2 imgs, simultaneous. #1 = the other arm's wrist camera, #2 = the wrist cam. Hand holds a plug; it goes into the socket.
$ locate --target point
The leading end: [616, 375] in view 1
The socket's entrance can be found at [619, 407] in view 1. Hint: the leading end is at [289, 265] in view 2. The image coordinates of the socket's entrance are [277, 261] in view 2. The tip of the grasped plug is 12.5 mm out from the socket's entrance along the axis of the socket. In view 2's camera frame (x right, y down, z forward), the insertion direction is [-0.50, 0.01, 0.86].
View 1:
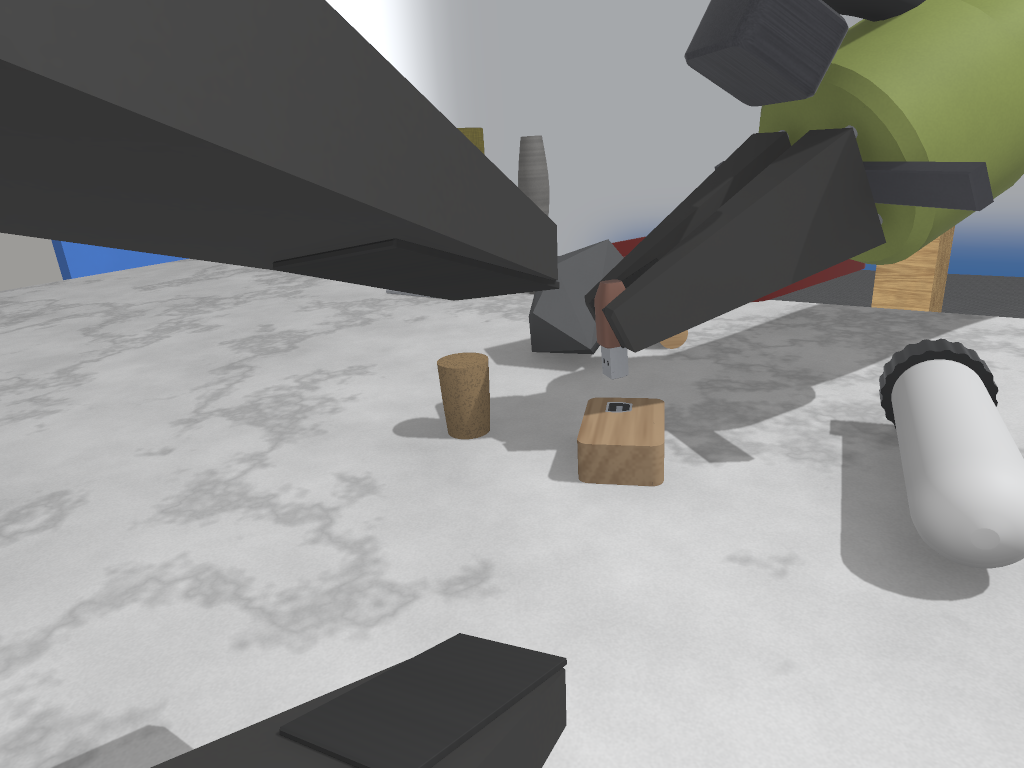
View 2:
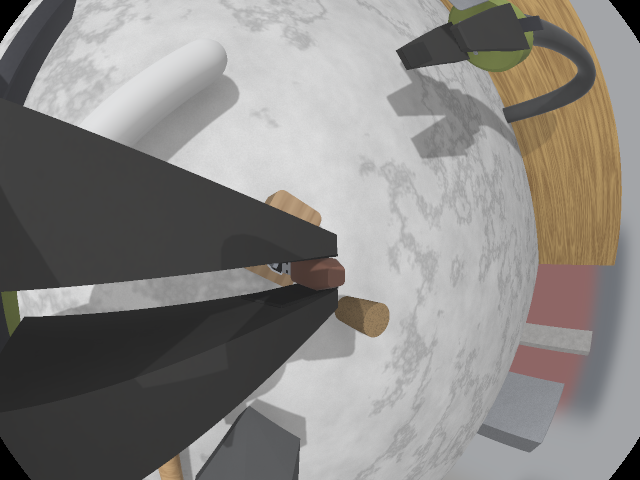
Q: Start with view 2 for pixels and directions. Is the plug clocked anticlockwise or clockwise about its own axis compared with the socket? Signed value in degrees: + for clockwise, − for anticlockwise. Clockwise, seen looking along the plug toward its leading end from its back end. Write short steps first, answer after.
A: Across its leading end, its midline runs from [289, 256] to [289, 274]
Matched to the socket, that would run from [293, 257] to [285, 273]
So it's rolled about 28° anticlockwise
Final answer: -28
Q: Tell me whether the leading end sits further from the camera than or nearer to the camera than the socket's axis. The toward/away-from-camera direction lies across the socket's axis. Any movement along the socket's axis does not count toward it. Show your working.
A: View 2: leading end at [289, 265], socket at [277, 261]
View 1: leading end at [616, 375], socket at [619, 407]
Let g be the gap along the axis, d the offset away from view 2's camera, and s the offset downward in view 2
s ≈ 0.5 mm
In view 2 it looks 5.2 mm out along the axis: 0.35 g + 0.94 d - 0.01 s = 5.2
In view 1 it looks 11.7 mm out along the axis: 0.93 g - 0.07 d + 0.37 s = 11.7
Solving: g = 12.4 mm, d = 0.9 mm
Final answer: Further
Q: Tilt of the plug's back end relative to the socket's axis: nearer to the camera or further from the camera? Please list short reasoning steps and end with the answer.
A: If it were straight, the plug would be seen about 23° from end-on
It's seen about 26° from end-on
Its back end leans 26 - 23 = 3° further from the camera, so its leading end points nearer to the camera
Final answer: Further
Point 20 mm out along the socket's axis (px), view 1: [618, 355]
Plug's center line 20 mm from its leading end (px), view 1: [613, 321]
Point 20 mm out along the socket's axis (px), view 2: [294, 265]
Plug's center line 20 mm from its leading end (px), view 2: [312, 271]
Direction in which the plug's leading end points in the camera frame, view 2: [-0.54, -0.01, 0.84]
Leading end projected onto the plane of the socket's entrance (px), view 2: [279, 263]
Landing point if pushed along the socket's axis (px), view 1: [616, 406]
